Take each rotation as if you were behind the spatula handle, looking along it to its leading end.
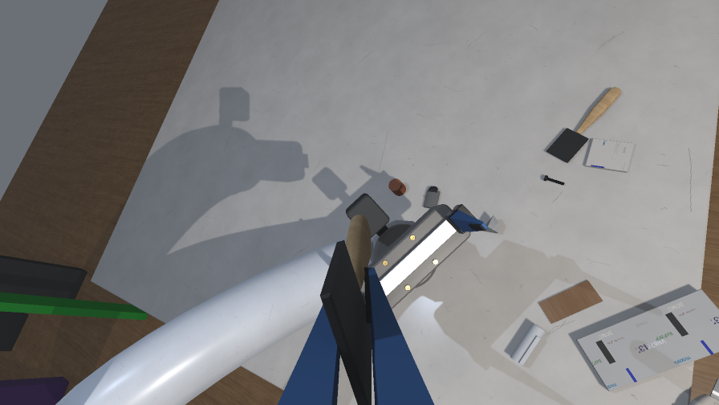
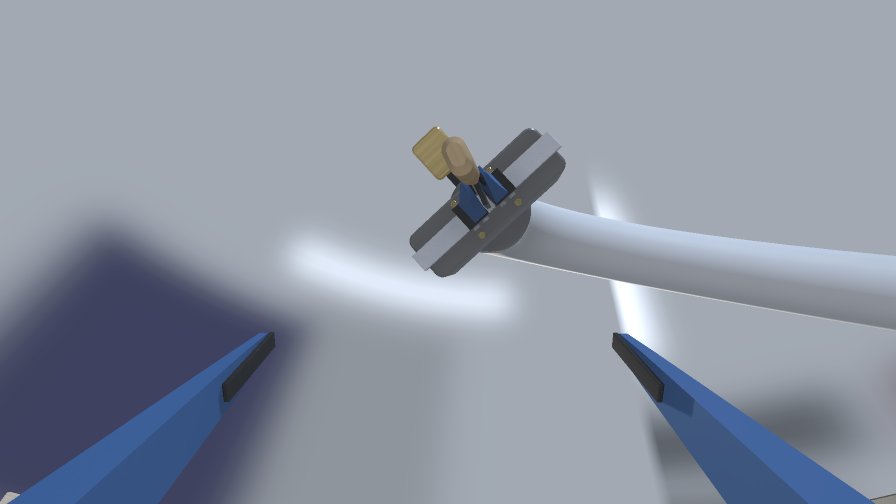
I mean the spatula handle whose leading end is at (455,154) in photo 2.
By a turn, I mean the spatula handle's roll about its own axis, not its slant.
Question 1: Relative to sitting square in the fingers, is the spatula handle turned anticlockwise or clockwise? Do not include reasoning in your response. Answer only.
Anticlockwise
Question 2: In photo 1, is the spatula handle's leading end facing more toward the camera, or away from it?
Away
